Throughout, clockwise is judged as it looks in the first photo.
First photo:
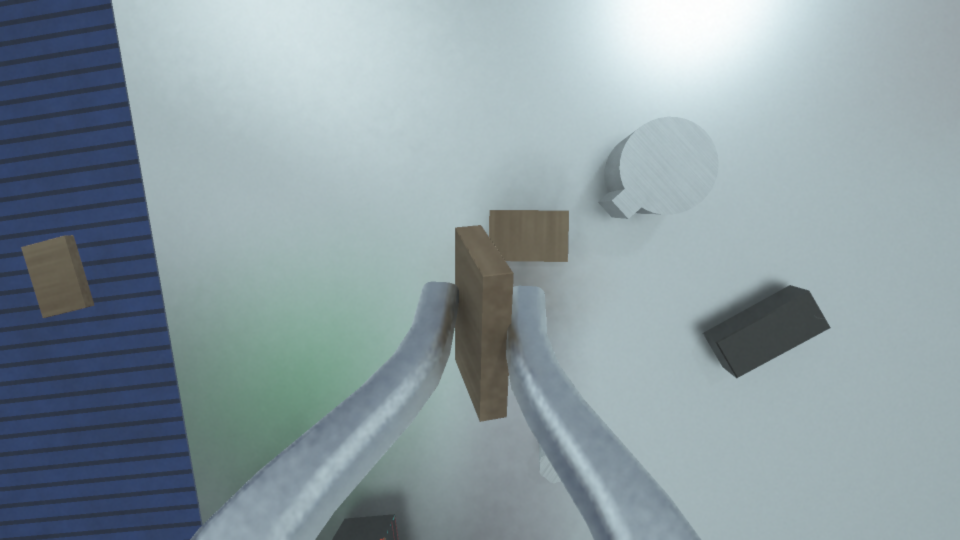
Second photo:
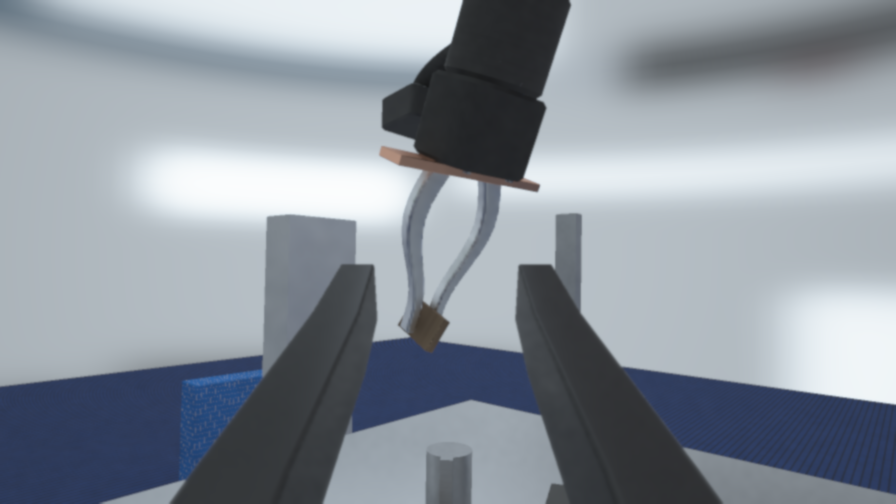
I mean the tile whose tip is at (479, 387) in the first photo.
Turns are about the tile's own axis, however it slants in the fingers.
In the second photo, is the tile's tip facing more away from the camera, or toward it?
Toward

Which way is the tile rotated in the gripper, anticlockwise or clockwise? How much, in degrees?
18.9° anticlockwise

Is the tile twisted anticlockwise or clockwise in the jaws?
Anticlockwise
